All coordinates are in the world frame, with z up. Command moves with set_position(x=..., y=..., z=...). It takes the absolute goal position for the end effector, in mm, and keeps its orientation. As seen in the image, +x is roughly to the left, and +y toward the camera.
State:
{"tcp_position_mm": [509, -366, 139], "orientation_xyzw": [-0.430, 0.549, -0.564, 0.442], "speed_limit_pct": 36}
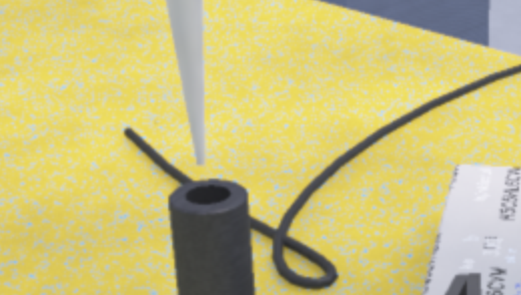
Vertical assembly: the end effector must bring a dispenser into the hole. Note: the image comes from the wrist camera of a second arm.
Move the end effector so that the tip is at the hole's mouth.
set_position(x=509, y=-368, z=132)
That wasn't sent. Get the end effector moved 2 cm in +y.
set_position(x=509, y=-346, z=139)
